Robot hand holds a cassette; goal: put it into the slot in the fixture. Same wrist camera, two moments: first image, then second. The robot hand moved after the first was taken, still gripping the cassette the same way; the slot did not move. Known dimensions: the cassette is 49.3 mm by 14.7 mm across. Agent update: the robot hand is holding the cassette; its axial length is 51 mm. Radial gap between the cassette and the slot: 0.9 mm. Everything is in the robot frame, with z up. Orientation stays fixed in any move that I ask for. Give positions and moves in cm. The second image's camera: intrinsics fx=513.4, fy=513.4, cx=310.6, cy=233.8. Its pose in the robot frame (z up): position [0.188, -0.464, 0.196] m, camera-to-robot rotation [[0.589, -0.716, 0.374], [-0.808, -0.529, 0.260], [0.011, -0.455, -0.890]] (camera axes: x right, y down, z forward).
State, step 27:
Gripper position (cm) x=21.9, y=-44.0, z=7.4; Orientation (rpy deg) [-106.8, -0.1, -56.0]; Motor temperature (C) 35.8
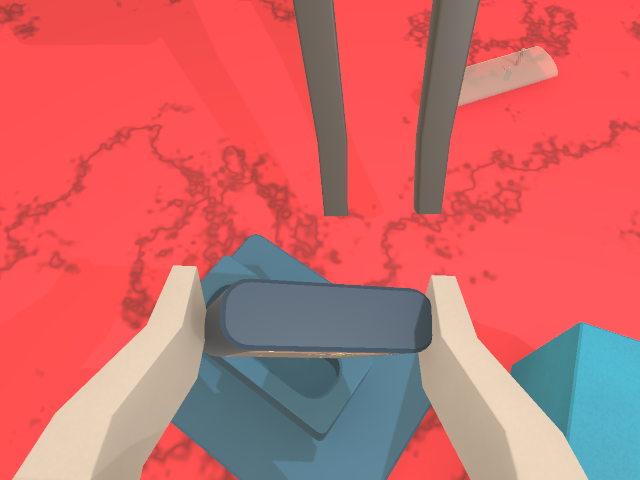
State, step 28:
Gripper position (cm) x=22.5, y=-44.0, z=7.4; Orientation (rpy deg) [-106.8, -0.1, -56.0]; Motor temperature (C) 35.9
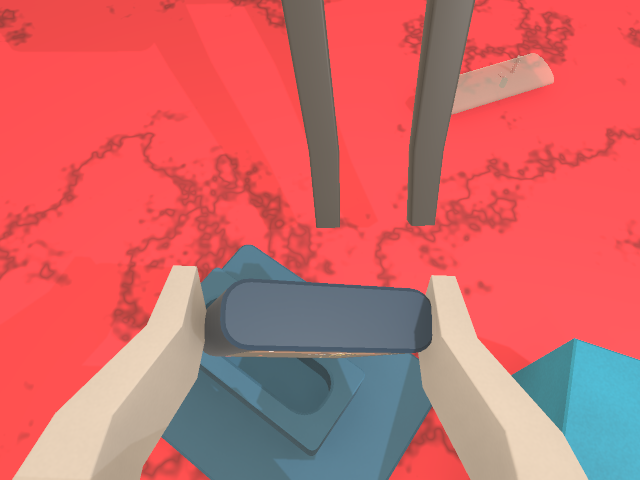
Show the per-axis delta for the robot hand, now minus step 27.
x=0.6, y=0.0, z=0.0
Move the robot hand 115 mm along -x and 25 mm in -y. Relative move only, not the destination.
x=-11.5, y=-2.5, z=0.0
